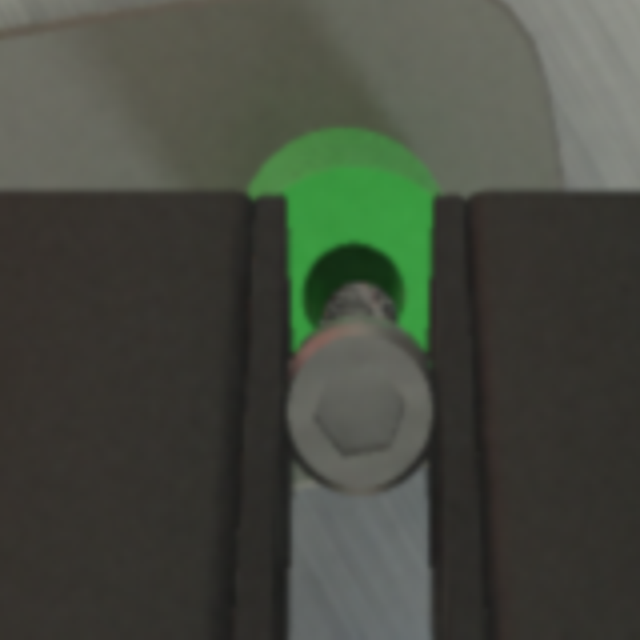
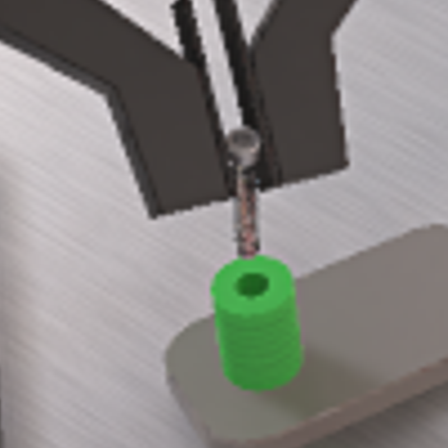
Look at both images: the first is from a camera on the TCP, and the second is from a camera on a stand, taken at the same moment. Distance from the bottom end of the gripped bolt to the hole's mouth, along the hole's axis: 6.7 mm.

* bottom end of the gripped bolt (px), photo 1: (360, 321)
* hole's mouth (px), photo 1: (353, 296)
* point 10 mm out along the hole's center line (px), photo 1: (362, 350)
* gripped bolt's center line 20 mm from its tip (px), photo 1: (360, 398)
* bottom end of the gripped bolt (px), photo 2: (248, 251)
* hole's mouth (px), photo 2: (252, 284)
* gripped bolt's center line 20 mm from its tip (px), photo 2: (243, 150)
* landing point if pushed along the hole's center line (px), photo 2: (252, 286)
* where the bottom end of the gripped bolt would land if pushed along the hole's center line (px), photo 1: (354, 287)
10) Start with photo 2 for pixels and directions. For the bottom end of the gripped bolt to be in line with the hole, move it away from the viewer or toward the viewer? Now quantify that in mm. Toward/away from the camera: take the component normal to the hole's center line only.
away, 0.4 mm
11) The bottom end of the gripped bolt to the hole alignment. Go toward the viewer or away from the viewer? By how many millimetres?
away, 0.4 mm
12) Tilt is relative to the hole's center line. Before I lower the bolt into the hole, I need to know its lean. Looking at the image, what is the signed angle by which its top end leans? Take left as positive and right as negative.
-3°
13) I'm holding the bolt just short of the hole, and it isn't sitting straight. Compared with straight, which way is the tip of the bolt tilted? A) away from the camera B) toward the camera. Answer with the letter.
A
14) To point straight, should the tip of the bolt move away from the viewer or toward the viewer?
toward
